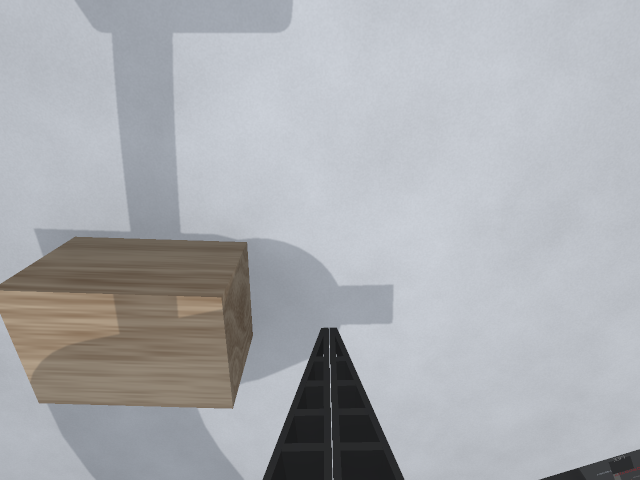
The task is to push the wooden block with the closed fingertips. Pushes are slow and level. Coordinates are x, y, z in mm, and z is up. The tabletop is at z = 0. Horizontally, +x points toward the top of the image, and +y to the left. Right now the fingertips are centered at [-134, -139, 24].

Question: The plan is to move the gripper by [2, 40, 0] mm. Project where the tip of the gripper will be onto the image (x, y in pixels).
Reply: [217, 329]

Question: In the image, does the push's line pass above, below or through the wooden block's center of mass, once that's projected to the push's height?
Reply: Through it

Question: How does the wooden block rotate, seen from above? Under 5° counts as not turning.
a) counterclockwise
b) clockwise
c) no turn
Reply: c

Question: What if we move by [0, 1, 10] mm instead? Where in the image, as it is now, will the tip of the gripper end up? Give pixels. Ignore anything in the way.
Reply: [327, 355]

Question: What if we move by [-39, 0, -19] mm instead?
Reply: [327, 373]

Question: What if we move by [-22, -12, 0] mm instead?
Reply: [360, 379]

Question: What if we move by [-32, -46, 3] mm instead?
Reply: [446, 406]
